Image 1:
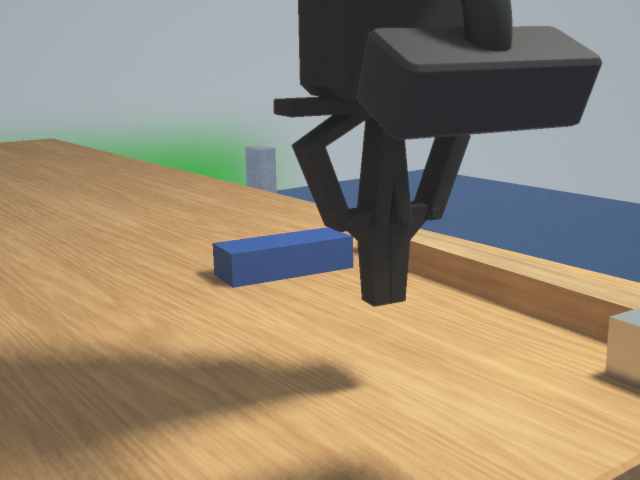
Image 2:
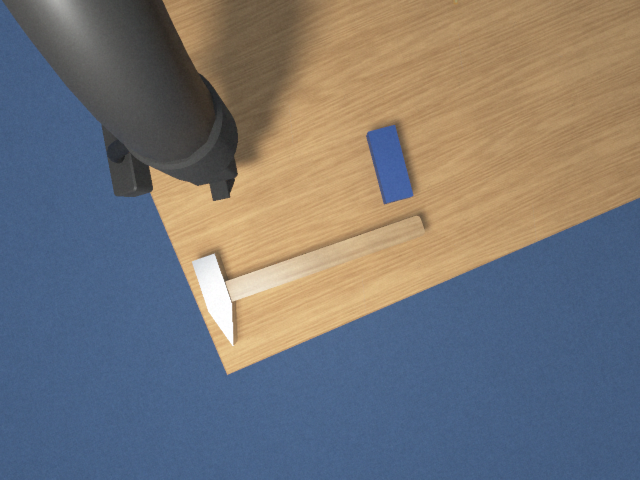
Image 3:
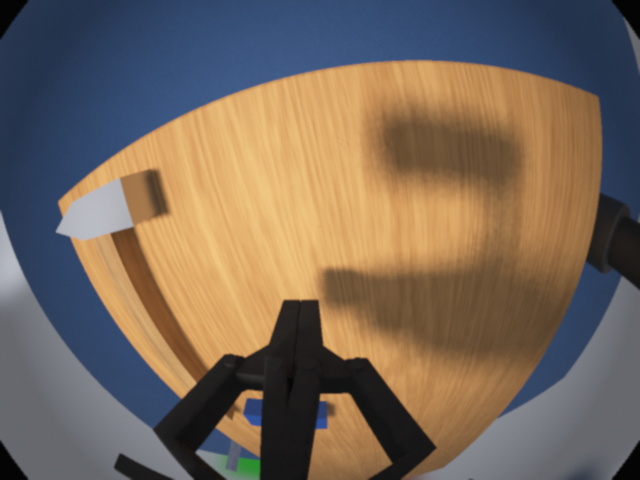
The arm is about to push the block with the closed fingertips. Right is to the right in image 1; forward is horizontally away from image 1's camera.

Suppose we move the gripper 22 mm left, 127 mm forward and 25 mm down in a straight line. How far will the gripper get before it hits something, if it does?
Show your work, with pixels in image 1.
Path of the gripper's tip: (383, 300) to (328, 273)
Height above the table: 38 mm to 12 mm
Nothing is in the way.
Answer: All the way
